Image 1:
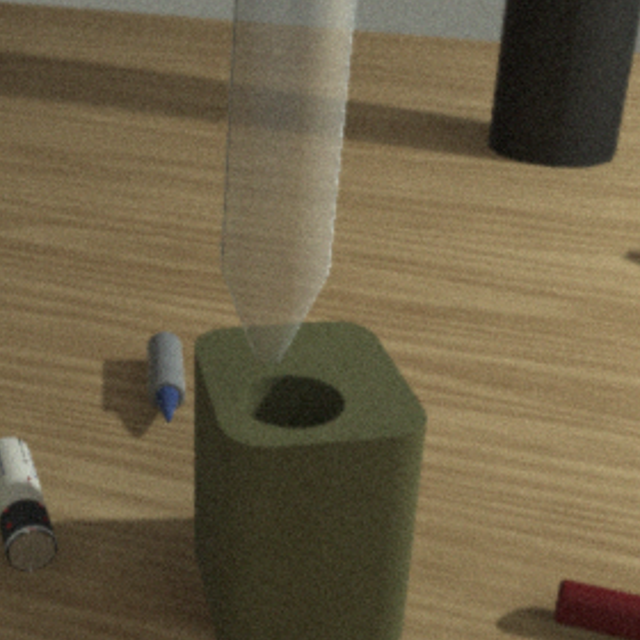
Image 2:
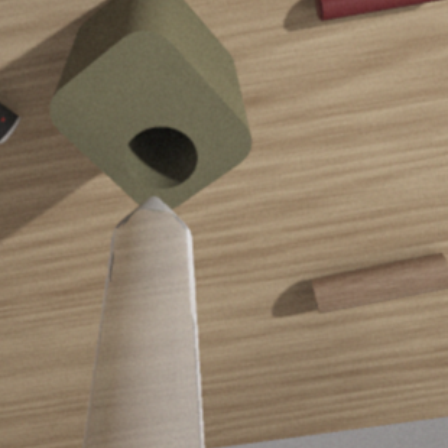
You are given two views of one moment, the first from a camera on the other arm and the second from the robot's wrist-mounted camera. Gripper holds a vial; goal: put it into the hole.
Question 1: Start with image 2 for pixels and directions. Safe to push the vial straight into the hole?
No. Swing the vial's back end 3.9° away from the camera, pivoting on its tip. Shift the vial 2.2 mm right and 8.7 mm towards the camera. Then push it straight in.
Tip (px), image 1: x=267, y=357
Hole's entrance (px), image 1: x=292, y=400
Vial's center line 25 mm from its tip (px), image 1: x=275, y=253
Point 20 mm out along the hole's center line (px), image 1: x=295, y=325
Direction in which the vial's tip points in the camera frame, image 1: [-0.05, 0.91, 0.42]
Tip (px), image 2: x=153, y=204
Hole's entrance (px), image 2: x=161, y=158
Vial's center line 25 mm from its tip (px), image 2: x=151, y=250
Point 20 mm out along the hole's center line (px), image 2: x=160, y=191
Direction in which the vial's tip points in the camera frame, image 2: [-0.03, -0.41, 0.91]
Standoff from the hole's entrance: 14.8 mm
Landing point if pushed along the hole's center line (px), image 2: x=154, y=179
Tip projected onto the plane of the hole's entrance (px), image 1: x=265, y=413
